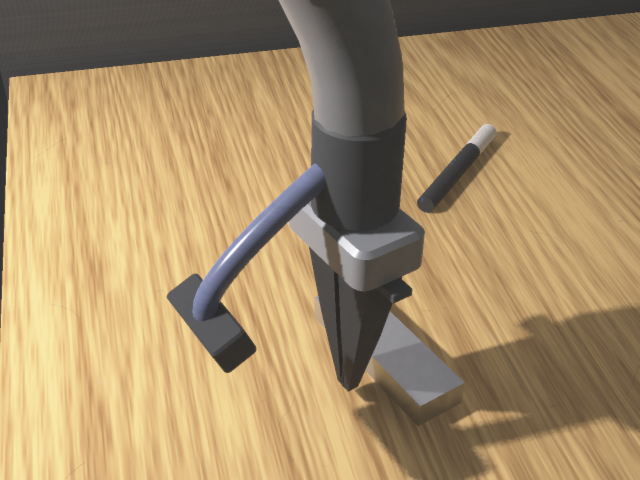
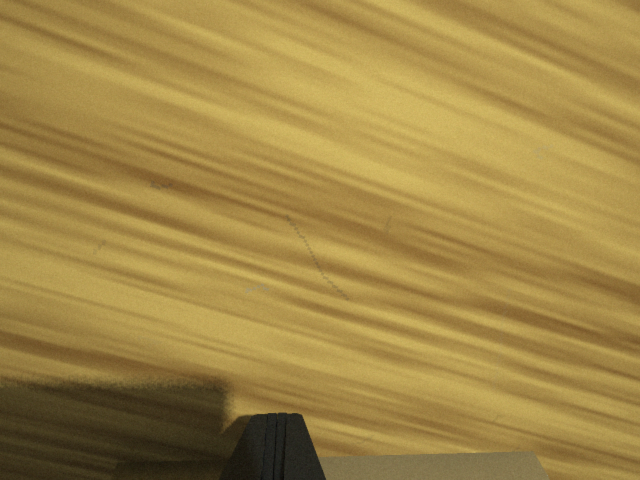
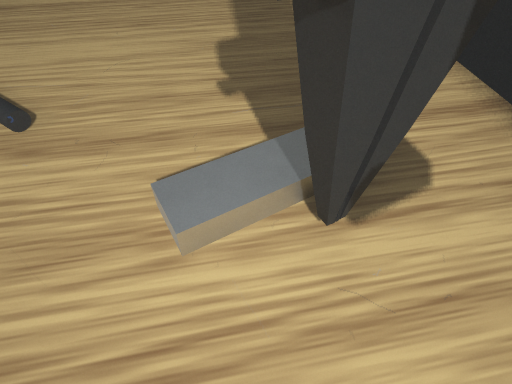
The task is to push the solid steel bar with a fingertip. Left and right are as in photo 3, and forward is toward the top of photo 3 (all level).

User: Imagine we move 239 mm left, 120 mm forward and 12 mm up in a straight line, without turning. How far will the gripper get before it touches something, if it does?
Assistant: About 24 mm
